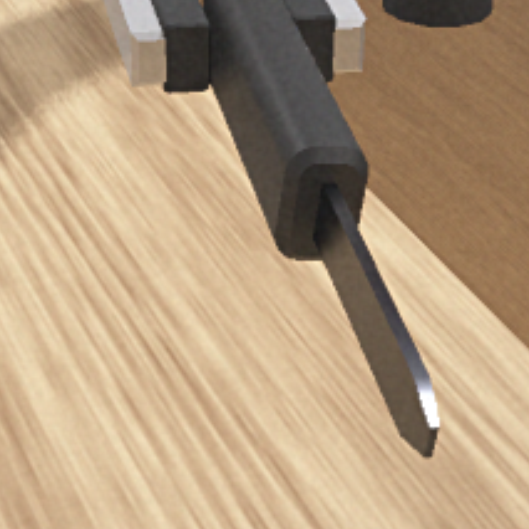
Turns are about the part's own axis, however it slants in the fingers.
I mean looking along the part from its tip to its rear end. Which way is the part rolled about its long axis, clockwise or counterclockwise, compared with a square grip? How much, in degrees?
Clockwise, 6.3°

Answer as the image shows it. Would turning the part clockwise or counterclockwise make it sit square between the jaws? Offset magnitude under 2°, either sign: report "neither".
Counterclockwise
